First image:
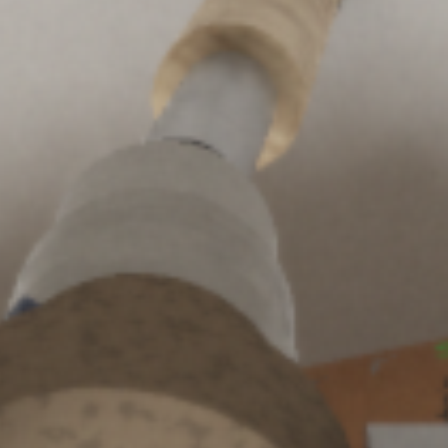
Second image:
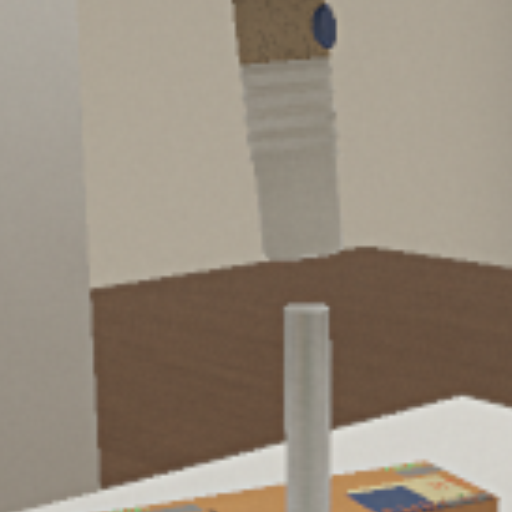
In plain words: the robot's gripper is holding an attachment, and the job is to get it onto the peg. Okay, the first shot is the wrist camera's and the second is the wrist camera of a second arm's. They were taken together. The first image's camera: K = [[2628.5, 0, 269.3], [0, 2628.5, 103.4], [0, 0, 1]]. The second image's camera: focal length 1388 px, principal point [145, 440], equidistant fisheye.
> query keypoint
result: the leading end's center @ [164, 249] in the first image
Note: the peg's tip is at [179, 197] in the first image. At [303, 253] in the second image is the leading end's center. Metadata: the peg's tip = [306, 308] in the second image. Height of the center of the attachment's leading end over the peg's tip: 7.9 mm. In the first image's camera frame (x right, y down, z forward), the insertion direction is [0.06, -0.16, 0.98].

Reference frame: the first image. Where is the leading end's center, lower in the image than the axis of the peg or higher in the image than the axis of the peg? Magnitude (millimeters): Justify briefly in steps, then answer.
Leading end at [164, 249], peg at [179, 197]
Gap along the axis ≈ 7.9 mm
Pushed straight on, it lands at [178, 218]
Its miss has a component of 21.0 px toward the bottom of the picture
Scale that way ≈ 17.64 px/mm
Offset = 21.0 / 17.64 = 1.2 mm
Answer: 1.2 mm lower
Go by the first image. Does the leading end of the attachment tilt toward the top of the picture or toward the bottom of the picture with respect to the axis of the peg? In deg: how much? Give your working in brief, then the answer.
Leading end at [164, 249]
20 mm back along its center line: [146, 364]
If it were straight, that would be at [118, 345]
The difference has a component of 19.3 px toward the bottom of the picture
At about 21.49 px/mm, that's 19.3 / 21.49 = 0.9 mm
Its back end leans asin(0.9 / 20) = 3° that way, so its leading end points toward the top of the picture
Answer: 3 deg up
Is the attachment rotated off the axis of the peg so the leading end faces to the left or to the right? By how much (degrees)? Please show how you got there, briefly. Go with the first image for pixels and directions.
Leading end at [164, 249]
20 mm back along its center line: [146, 364]
If it were straight, that would be at [118, 345]
The difference has a component of 28.3 px to the right
At about 22.02 px/mm, that's 28.3 / 22.02 = 1.3 mm
Its back end leans asin(1.3 / 20) = 4° that way, so its leading end points to the left
Answer: 4 deg left
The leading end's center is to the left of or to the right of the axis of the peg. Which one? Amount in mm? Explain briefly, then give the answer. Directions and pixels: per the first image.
Leading end at [164, 249], peg at [179, 197]
Gap along the axis ≈ 7.9 mm
Pushed straight on, it lands at [178, 218]
Its miss has a component of 0.7 px to the left
Scale that way ≈ 17.92 px/mm
Offset = 0.7 / 17.92 = 0.0 mm
Answer: 0.0 mm
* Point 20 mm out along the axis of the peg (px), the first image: [138, 280]
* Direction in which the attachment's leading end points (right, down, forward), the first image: [0.00, -0.21, 0.98]
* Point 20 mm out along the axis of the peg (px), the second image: [303, 171]
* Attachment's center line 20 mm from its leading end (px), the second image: [290, 117]
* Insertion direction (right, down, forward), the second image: [0.04, 0.96, 0.28]
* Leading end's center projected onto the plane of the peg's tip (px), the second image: [304, 306]
